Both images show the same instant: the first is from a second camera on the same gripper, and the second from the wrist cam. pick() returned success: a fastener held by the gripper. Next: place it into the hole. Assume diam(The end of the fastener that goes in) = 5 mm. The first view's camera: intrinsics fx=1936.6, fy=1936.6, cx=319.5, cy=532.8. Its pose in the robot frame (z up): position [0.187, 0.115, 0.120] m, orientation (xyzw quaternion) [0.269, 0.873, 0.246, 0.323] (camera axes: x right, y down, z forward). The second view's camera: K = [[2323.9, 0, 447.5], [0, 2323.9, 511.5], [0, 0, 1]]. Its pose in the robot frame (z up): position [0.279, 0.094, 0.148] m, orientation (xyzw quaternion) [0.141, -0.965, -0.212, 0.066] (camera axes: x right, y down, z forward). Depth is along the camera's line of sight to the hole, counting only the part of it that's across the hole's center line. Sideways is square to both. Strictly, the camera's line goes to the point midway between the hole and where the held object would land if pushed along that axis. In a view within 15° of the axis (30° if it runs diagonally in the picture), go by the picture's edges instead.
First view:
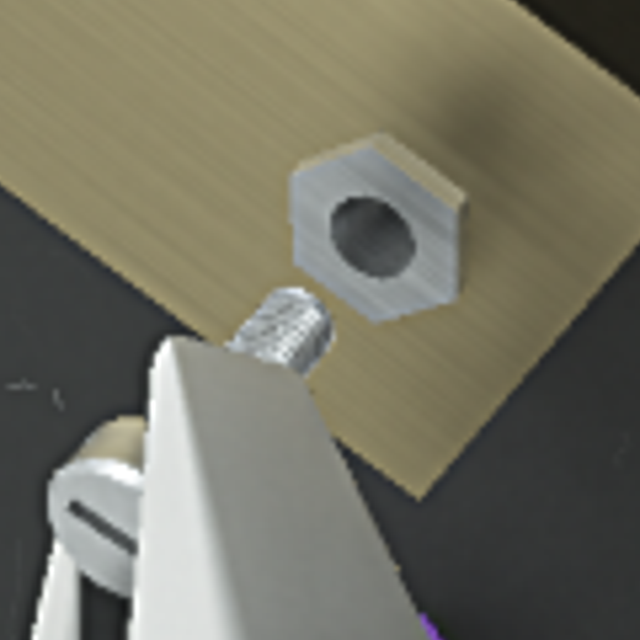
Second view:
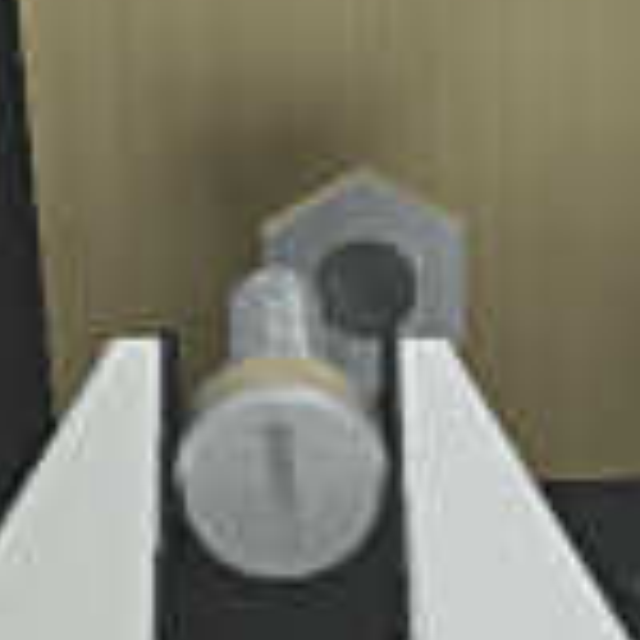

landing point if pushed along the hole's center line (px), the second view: (273, 283)
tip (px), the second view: (273, 312)
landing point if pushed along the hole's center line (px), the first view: (331, 283)
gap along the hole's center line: 4.4 mm
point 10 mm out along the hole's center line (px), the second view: (371, 356)
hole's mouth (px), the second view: (365, 289)
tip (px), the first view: (300, 320)
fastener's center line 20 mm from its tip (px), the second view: (281, 467)
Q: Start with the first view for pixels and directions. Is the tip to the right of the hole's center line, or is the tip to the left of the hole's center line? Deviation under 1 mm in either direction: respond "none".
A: none
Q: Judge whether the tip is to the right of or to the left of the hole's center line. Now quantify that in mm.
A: left, 0.2 mm
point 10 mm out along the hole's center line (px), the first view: (300, 324)
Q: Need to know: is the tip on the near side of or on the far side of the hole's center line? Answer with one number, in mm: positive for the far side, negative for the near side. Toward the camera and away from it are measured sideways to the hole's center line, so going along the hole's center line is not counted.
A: 5.0
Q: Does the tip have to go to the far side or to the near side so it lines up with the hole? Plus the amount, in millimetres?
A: near side, 5.0 mm
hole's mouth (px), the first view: (372, 237)
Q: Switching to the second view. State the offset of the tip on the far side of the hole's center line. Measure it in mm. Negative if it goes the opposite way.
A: -0.6
